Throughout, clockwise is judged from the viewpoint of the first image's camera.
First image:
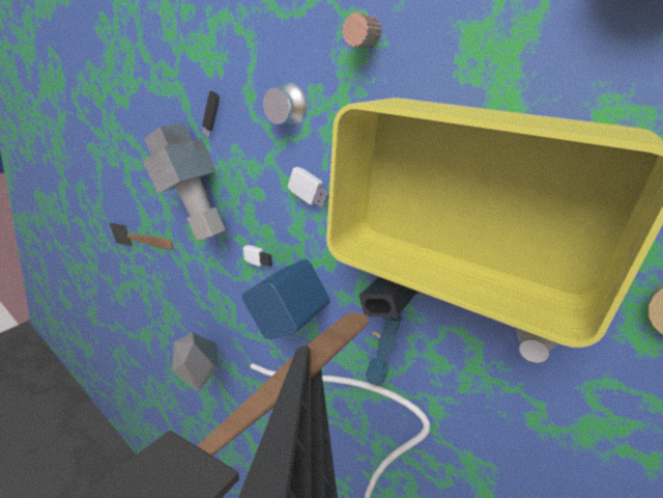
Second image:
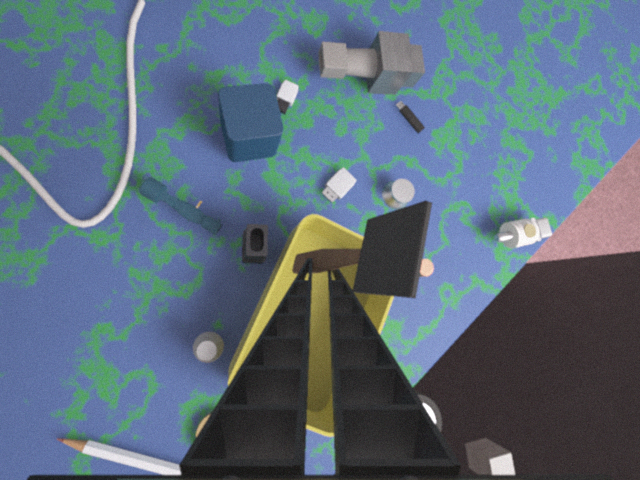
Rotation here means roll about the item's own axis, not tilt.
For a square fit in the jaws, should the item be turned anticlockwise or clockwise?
anticlockwise
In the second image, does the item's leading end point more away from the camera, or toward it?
away
